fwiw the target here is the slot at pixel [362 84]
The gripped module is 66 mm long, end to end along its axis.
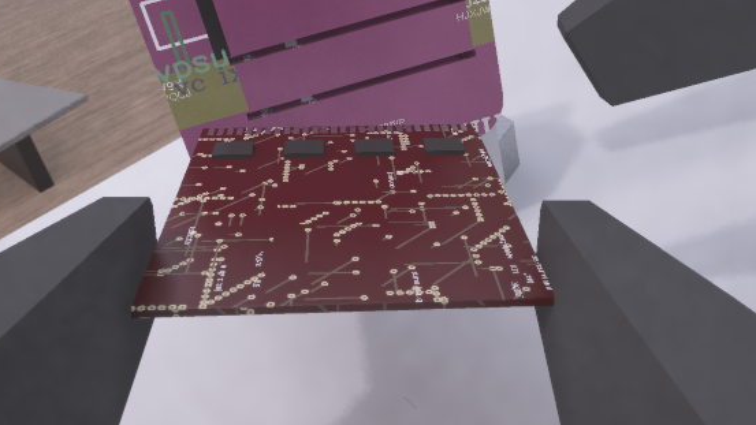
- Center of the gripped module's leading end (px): (340, 129)
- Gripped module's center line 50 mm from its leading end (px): (344, 249)
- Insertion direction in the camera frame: [-0.19, -0.44, 0.88]
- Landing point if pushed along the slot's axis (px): (324, 84)
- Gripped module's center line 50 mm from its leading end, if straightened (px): (388, 266)
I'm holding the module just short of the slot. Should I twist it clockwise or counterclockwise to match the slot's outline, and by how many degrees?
Counterclockwise, 13.1 degrees.
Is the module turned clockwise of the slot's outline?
Yes.
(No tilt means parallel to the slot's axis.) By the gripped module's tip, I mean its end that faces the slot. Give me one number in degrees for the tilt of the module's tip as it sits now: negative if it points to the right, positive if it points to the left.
-6.1°
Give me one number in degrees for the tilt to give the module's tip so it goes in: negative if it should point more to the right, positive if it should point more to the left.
+6.1°
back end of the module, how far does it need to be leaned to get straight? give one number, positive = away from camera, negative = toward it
+6.9°
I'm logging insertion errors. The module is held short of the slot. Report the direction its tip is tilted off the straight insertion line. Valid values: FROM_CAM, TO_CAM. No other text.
FROM_CAM
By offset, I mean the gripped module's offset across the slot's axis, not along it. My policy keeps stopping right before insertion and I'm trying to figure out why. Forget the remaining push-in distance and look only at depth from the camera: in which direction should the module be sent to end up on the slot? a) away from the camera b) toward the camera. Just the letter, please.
a
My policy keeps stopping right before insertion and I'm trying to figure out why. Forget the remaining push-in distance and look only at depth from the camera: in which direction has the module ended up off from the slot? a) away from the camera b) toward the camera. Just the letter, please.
b
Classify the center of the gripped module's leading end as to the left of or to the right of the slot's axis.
Left
